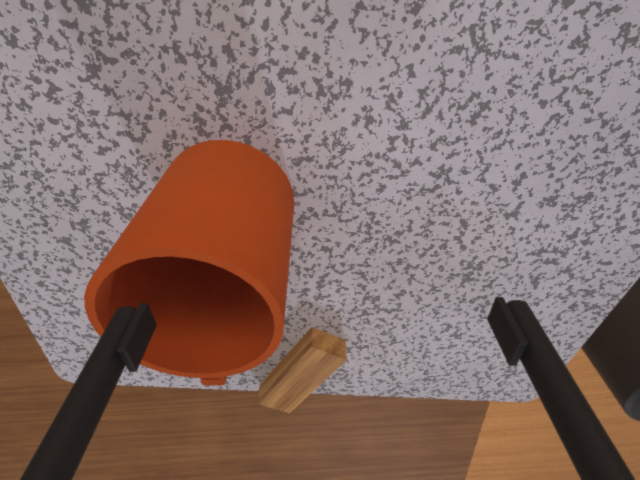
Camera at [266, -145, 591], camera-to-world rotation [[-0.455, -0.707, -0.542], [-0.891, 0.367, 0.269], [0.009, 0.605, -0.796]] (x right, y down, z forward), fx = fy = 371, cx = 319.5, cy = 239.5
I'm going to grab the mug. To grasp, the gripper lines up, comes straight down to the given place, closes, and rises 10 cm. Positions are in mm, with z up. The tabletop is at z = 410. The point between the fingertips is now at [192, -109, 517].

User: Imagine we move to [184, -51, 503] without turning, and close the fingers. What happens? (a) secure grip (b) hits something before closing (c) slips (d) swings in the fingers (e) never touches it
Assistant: e

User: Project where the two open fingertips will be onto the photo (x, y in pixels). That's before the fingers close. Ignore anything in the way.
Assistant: [64, 345] and [325, 341]

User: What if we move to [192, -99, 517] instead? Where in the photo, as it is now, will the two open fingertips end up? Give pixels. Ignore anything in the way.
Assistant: [126, 323] and [455, 318]

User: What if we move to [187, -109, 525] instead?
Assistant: [157, 347] and [505, 342]
